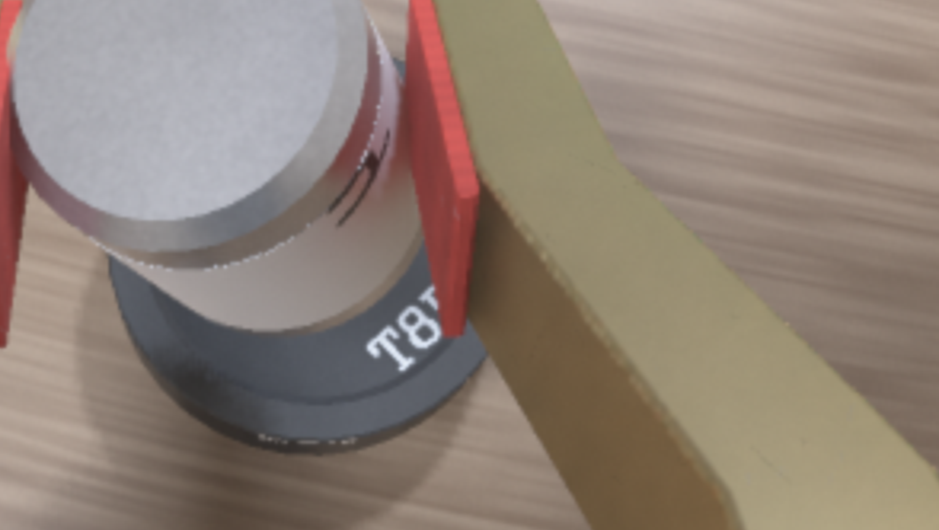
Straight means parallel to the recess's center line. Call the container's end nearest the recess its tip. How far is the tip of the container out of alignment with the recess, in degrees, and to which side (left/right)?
14.9 degrees, right
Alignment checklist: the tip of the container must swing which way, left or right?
left
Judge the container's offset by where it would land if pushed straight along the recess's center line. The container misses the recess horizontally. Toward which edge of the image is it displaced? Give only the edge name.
left
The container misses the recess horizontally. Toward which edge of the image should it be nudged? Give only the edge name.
right
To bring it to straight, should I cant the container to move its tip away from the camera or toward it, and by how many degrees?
Tip toward the camera, 3.3°
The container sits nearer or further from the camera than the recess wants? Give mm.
Nearer, 4.6 mm.
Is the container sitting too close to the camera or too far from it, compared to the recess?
Too close
